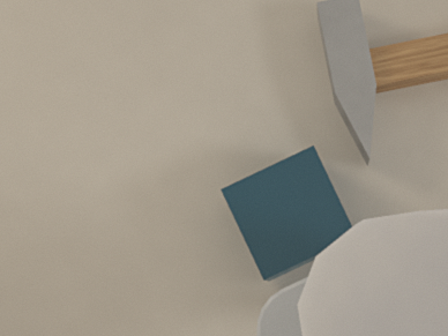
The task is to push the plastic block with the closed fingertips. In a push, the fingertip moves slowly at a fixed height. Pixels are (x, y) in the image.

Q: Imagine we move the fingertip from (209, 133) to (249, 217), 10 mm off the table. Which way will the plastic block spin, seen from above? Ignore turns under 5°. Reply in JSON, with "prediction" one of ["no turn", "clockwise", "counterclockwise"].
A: {"prediction": "counterclockwise"}
